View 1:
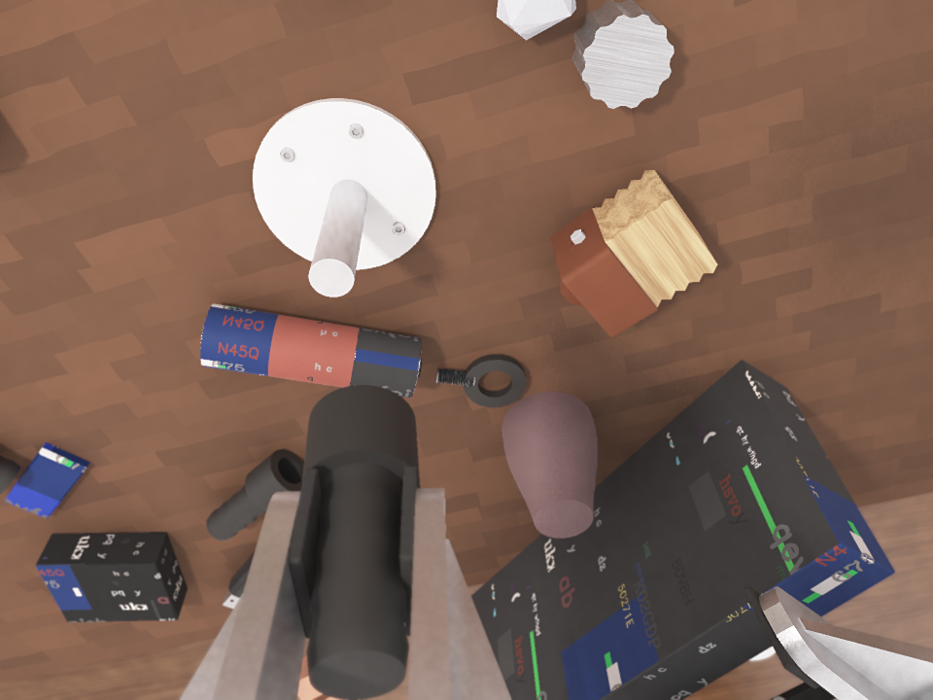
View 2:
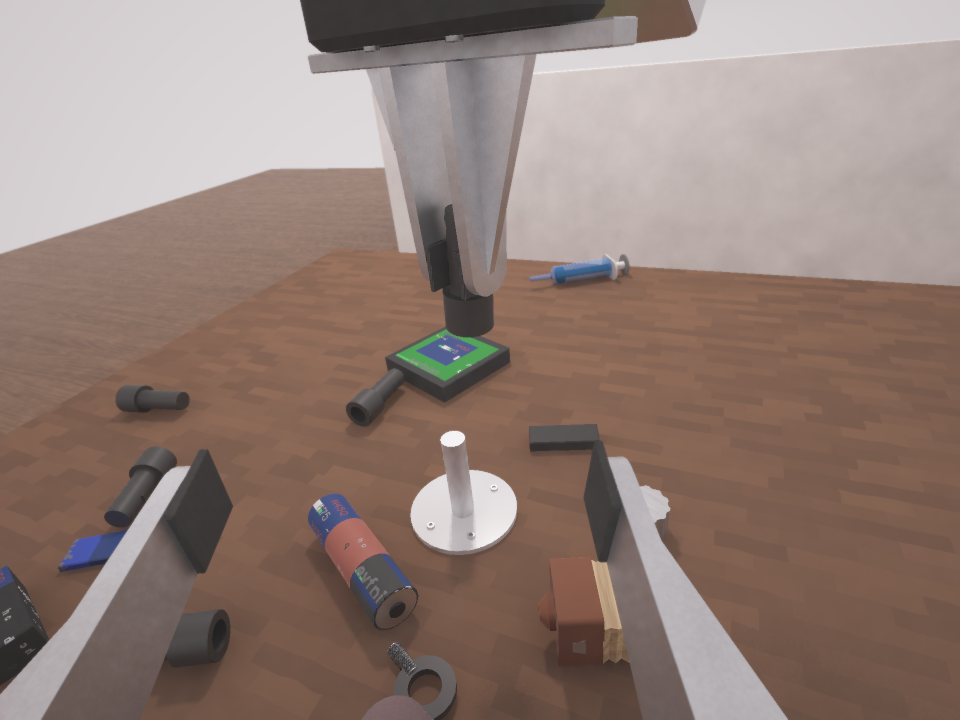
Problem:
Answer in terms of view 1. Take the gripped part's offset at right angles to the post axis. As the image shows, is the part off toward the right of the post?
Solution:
Yes
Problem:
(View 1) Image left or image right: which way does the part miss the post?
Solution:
Image right
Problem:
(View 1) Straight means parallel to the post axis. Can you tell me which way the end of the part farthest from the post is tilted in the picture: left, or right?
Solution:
Right
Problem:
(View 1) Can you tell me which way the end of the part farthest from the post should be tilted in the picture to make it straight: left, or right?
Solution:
Left
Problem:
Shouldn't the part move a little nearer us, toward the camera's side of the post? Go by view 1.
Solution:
No
